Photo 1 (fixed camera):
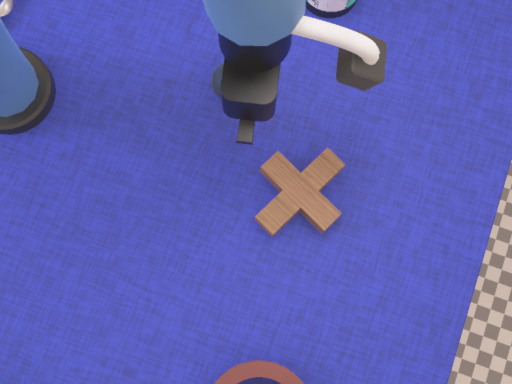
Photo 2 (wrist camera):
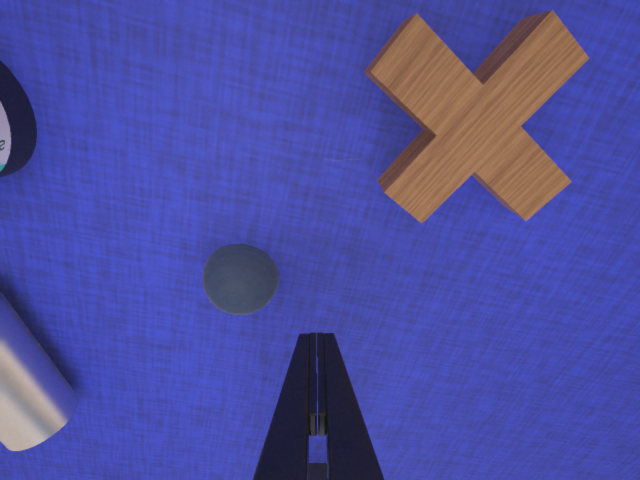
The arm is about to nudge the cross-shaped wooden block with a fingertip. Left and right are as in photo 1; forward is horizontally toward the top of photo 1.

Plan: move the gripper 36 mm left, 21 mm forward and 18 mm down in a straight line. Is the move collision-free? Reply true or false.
true
